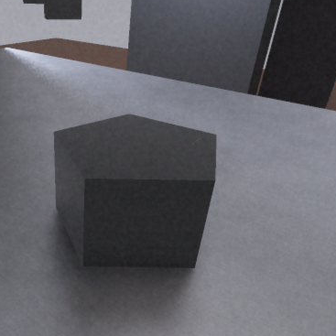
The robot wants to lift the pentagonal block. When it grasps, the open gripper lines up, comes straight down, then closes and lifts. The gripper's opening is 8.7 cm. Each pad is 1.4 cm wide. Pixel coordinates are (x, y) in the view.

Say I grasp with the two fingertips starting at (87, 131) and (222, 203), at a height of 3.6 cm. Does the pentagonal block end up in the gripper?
Yes
